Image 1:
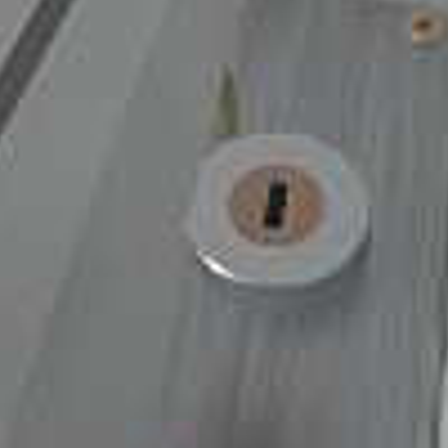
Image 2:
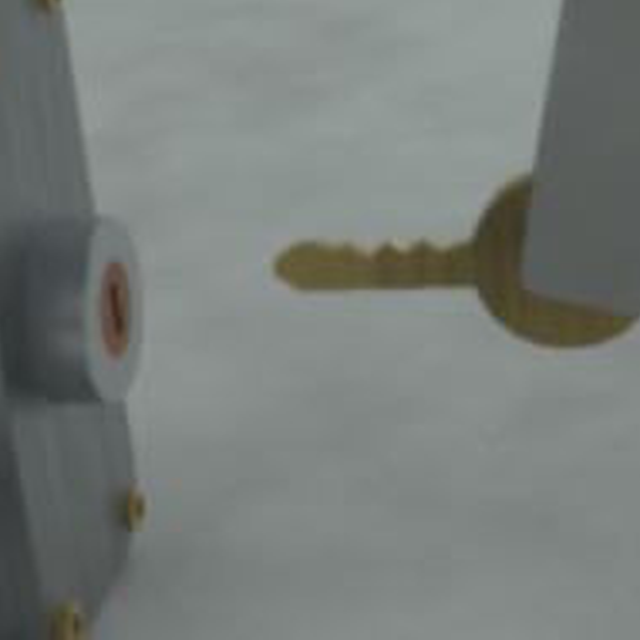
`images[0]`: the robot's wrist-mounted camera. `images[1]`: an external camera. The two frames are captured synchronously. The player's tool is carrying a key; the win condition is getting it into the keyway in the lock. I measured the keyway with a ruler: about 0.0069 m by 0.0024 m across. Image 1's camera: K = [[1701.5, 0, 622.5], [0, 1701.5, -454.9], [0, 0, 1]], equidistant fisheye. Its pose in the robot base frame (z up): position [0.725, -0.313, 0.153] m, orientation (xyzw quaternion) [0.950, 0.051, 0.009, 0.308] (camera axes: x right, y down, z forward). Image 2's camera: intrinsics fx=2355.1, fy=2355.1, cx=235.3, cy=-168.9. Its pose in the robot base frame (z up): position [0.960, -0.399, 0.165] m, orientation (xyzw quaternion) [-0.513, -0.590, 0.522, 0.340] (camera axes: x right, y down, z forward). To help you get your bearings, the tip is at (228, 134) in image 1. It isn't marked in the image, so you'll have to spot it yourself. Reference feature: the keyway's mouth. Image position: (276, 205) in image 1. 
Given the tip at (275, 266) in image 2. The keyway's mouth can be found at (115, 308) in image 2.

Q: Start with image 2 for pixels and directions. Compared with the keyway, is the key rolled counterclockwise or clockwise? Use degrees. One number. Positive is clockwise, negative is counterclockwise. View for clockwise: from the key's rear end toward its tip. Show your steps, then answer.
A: Across its tip, its midline runs from (275, 259) to (276, 272)
Matched to the keyway, that would run from (275, 259) to (276, 273)
So it's rolled about 1° counterclockwise
Answer: -1
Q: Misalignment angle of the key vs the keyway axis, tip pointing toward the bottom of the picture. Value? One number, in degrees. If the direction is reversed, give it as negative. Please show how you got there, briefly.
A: Tip at (275, 266)
20 mm back along its center line: (435, 261)
If it were straight, that would be at (432, 262)
The difference has a component of 0.5 px toward the top of the picture
At about 8.23 px/mm, that's 0.5 / 8.23 = 0.1 mm
Its rear end leans asin(0.1 / 20) = 0° that way
Answer: 0
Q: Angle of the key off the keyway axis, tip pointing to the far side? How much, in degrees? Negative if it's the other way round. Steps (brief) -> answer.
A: Tip at (275, 266)
20 mm back along its center line: (435, 261)
If it were straight, that would be at (432, 262)
The difference has a component of 3.6 px to the far side
At about 1.58 px/mm, that's 3.6 / 1.58 = 2.3 mm
Its rear end leans asin(2.3 / 20) = 7° that way, so its tip points to the near side
Answer: -7
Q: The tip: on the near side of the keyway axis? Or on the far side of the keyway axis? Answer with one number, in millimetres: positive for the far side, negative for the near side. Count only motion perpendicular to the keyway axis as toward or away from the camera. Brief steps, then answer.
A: Image 2: tip at (275, 266), keyway at (115, 308)
Image 1: tip at (228, 134), keyway at (276, 205)
Let g be the gap along the axis, d the offset away from image 2's camera, and s the offset downward in image 2
s ≈ -4.9 mm
In image 2 it looks 20.1 mm out along the axis: 0.95 g + 0.32 d = 20.1
In image 1 it looks -4.6 mm across the axis (right is positive): -0.79 d + 0.61 s = -4.6
Solving: g = 20.5 mm, d = 2.0 mm
Answer: 2.0
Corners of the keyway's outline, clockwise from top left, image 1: (270, 181), (289, 183), (281, 229), (262, 227)
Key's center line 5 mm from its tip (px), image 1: (221, 107)
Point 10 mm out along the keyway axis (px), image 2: (191, 307)
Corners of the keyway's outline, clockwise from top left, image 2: (114, 279), (122, 329), (117, 338), (109, 287)
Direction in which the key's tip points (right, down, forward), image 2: [-0.99, 0.05, 0.16]
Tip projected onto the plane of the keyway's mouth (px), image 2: (120, 269)
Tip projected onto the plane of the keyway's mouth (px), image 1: (240, 225)
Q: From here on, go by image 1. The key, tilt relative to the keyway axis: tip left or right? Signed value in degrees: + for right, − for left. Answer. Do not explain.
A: 5
